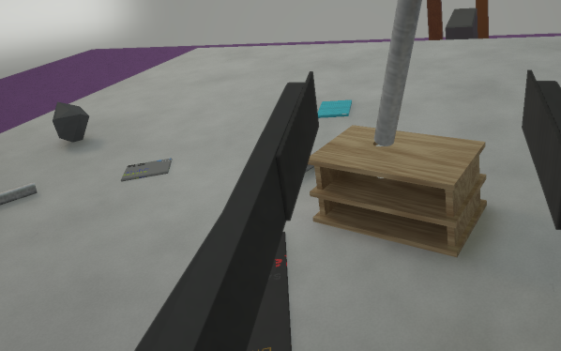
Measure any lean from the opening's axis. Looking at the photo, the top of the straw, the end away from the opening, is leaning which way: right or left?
right
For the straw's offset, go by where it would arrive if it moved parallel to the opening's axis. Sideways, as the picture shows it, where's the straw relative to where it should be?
Too far right
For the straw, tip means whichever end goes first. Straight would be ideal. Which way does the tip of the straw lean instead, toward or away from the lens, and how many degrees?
Away from the lens, 15.7°
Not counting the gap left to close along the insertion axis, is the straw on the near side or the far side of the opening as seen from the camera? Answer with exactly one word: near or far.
near
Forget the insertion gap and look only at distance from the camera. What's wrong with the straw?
Too close to the camera.
